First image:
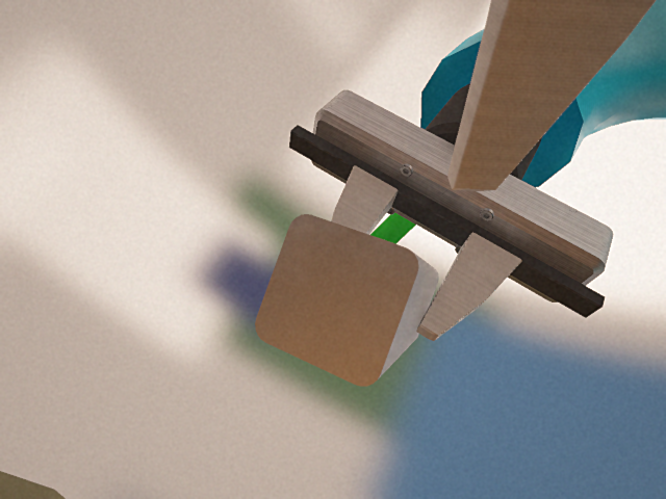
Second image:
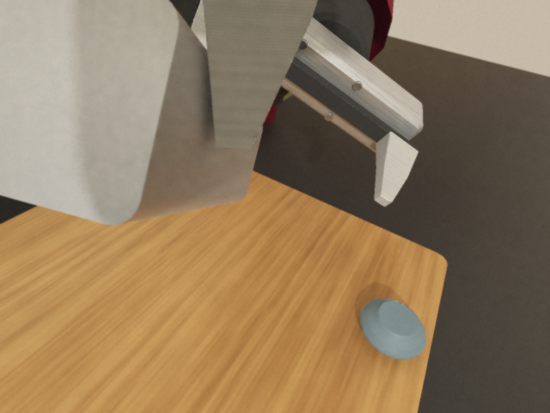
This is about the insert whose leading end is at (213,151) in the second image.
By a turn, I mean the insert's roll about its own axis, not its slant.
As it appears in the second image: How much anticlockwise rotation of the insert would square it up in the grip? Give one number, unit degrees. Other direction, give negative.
+11
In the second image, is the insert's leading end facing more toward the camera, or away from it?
away
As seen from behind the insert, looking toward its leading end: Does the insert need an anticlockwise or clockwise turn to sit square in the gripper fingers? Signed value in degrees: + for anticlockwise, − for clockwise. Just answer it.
+11
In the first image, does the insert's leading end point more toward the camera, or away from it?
toward
